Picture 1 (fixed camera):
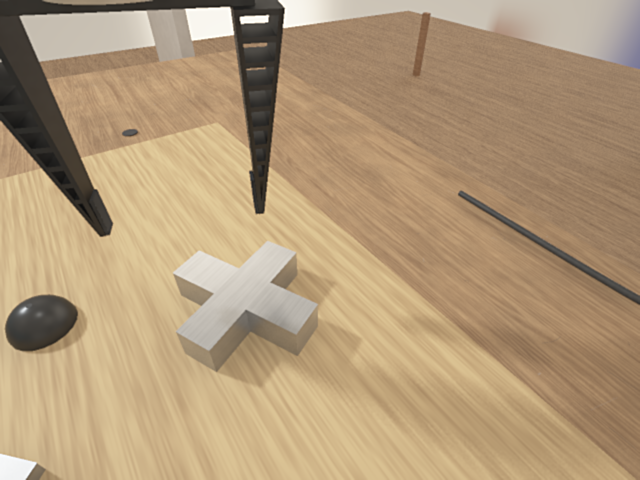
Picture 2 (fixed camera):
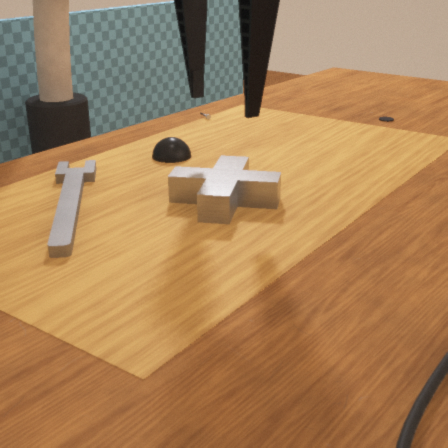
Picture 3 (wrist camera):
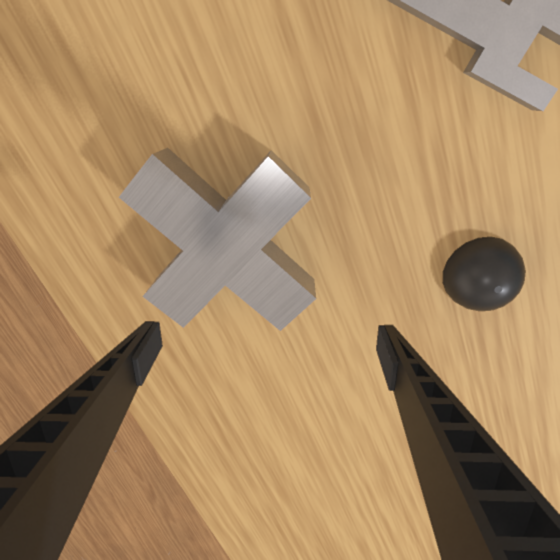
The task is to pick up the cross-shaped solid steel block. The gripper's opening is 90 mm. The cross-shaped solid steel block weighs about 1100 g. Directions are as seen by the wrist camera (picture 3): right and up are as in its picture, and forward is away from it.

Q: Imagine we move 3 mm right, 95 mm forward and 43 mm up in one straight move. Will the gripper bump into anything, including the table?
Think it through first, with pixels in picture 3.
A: Path of the gripper's tip: [268, 335] to [277, 249]
Height above the table: 84 mm to -20 mm
After 58 mm, a finger hits the cross-shaped solid steel block at [192, 287].
Answer: Yes

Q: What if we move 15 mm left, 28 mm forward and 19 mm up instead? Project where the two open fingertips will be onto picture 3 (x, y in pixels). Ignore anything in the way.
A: [147, 287] and [331, 289]

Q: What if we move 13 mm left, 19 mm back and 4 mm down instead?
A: [111, 350] and [352, 354]

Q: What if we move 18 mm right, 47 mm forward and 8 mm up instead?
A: [220, 306] and [391, 309]

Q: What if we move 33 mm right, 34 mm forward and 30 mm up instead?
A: [247, 266] and [428, 267]
